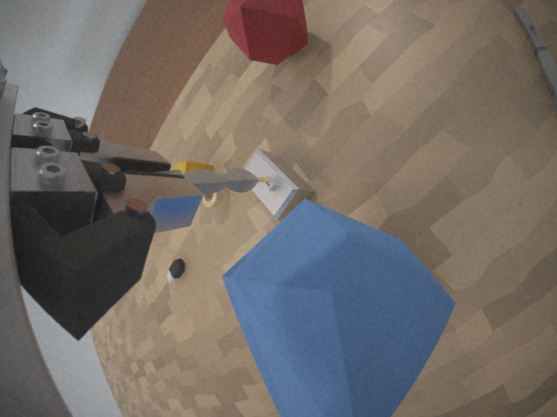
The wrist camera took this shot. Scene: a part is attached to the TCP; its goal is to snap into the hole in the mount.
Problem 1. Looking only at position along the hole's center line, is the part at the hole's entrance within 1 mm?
Yes
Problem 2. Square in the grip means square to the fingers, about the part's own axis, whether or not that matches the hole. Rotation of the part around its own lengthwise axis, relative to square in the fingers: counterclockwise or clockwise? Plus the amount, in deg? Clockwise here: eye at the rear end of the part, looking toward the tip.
Unclear from this view: somewhere between 31 degrees clockwise and 10 degrees counterclockwise. I'd look again from closer, or from another side.
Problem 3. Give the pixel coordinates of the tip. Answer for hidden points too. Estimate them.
(268, 179)
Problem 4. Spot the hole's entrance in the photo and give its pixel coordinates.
(267, 183)
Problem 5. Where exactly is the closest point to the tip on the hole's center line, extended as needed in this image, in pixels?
(266, 182)
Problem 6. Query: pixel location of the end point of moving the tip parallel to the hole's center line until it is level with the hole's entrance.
(268, 179)
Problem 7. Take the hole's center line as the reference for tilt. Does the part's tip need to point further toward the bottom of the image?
Yes
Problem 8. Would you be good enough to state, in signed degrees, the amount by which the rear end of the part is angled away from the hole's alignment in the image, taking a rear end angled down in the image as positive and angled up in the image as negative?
+7°
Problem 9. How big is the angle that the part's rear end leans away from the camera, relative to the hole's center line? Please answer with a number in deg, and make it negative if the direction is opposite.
-8
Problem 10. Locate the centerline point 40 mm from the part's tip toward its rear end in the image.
(209, 181)
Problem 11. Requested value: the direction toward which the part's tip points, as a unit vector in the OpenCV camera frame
[0.52, -0.11, 0.85]
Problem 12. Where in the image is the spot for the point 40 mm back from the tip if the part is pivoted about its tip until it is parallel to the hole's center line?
(201, 167)
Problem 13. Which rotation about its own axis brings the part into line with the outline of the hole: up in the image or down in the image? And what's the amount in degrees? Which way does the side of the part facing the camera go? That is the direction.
Unclear from this view: probably between 7 degrees up and 35 degrees down. A closer look or another angle would help.
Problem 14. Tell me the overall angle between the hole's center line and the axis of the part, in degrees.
10 degrees
